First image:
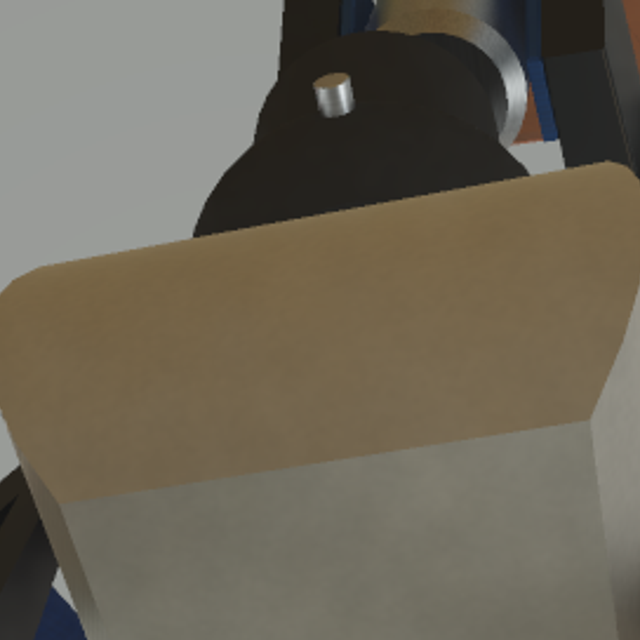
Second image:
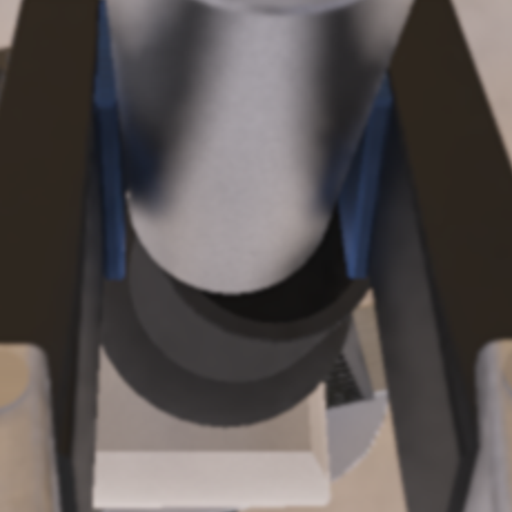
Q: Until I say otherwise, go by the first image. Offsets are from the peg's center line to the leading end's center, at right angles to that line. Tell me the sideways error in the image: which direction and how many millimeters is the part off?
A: Left, 4.9 mm
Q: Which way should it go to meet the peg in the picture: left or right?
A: Right
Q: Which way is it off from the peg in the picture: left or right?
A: Left
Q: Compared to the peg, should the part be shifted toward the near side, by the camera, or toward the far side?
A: Toward the near side, 1.6 mm.
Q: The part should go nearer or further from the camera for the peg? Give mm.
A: Nearer, 1.6 mm.
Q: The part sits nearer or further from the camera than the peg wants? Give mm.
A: Further, 1.6 mm.
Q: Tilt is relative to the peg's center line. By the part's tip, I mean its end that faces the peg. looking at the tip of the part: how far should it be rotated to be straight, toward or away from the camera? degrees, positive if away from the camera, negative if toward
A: -3°
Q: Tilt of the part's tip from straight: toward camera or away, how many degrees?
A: Away, 3°
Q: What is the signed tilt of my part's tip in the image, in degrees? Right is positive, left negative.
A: -7°
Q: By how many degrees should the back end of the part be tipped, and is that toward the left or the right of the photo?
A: 7°, toward the left.
